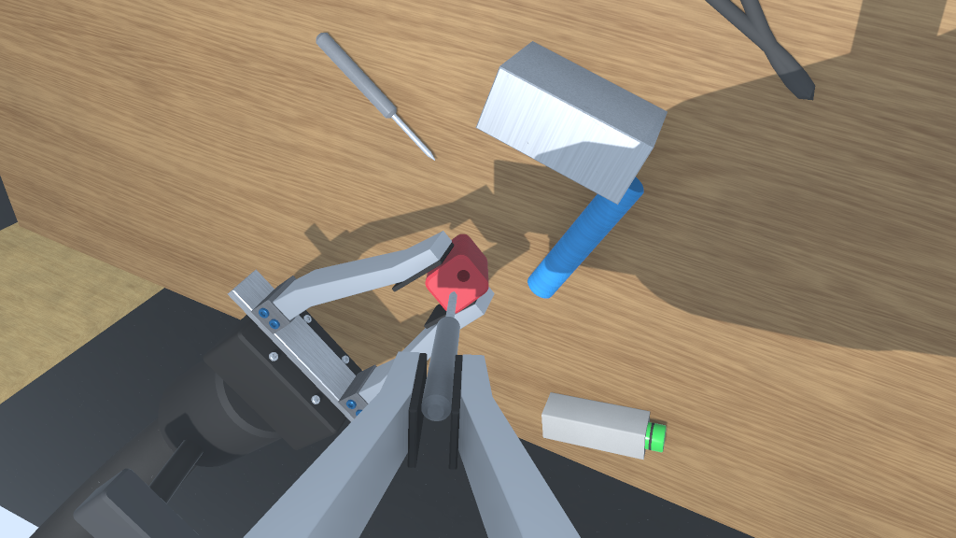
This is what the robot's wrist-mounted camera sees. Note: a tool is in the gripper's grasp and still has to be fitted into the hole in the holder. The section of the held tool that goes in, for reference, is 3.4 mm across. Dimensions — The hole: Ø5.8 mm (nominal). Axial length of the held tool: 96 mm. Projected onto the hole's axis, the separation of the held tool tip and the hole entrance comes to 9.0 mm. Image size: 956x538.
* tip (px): (453, 291)
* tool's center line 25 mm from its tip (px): (450, 314)
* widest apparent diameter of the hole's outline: 13 px
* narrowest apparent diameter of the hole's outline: 12 px
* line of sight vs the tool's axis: 20.9°
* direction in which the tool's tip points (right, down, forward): [0.02, -0.32, 0.95]
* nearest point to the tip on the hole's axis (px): (463, 282)
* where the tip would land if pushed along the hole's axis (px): (454, 284)
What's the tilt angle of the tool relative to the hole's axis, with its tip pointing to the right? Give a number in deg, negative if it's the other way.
1.0
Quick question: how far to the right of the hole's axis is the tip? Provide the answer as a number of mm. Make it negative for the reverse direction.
-3.6
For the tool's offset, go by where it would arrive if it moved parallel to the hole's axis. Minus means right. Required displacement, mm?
-3.6 mm
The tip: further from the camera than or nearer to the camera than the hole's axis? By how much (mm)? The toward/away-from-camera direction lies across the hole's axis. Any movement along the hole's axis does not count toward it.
4.5 mm further
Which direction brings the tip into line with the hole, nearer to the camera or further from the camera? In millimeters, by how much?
4.5 mm nearer
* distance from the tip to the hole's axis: 5.7 mm
